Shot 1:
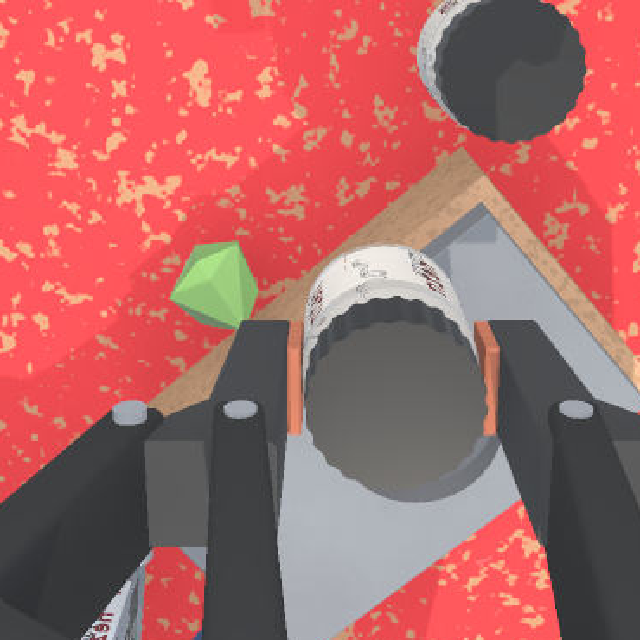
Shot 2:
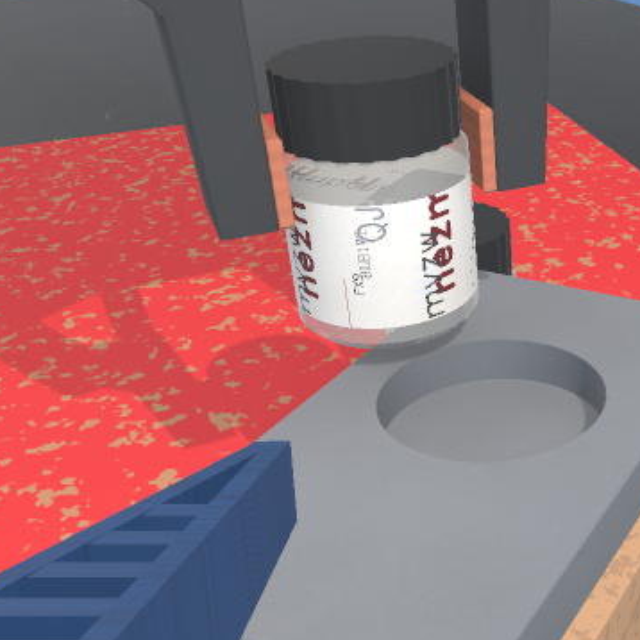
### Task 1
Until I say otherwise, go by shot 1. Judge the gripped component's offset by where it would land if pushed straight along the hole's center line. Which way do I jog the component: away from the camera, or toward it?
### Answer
away
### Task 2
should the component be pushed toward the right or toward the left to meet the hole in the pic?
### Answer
toward the right
